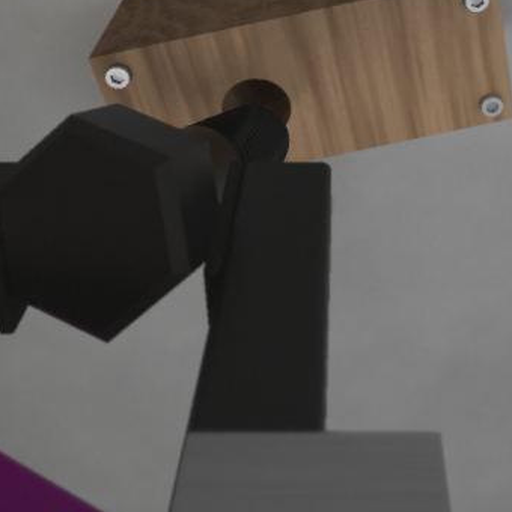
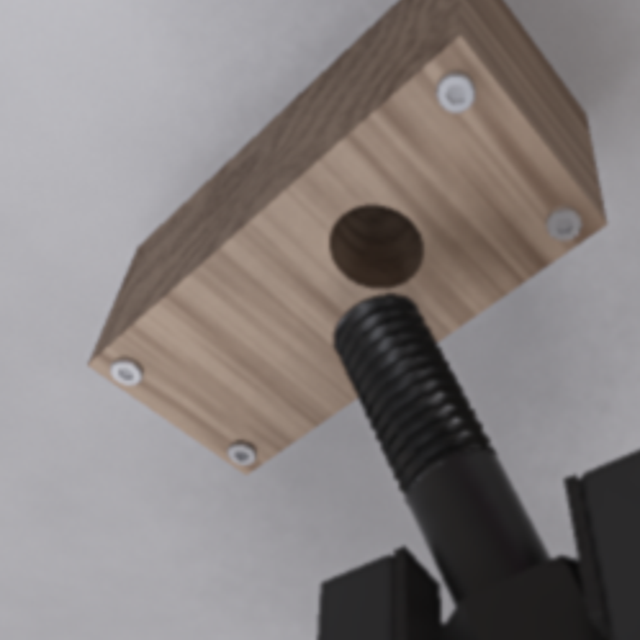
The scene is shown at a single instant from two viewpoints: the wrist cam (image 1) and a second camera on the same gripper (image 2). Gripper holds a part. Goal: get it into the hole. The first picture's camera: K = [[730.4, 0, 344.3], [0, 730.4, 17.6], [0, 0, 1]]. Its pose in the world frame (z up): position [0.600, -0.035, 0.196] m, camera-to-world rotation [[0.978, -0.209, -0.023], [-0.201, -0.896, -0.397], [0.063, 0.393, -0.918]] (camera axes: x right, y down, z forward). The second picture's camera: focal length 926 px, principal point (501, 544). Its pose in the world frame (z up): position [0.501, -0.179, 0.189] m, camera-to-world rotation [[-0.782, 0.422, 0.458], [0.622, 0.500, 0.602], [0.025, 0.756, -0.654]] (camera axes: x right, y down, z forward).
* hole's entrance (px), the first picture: (256, 109)
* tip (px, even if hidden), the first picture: (255, 139)
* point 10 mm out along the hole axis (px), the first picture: (254, 131)
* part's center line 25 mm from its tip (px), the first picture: (213, 161)
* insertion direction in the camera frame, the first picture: [-0.06, -0.39, 0.92]
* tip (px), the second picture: (376, 326)
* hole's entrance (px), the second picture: (376, 248)
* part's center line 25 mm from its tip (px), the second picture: (434, 443)
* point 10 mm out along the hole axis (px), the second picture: (373, 281)
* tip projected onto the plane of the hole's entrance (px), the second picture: (382, 264)
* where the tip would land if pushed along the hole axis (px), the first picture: (259, 97)
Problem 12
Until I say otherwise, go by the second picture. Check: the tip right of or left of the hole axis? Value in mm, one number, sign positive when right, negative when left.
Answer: 1
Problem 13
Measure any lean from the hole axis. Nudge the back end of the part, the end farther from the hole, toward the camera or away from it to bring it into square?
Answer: Toward the camera
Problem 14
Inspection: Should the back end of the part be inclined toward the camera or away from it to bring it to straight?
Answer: The back end should be inclined 10° toward the camera.
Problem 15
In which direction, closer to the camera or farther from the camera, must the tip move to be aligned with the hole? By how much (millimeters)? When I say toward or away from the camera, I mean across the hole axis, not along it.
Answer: 3 mm closer
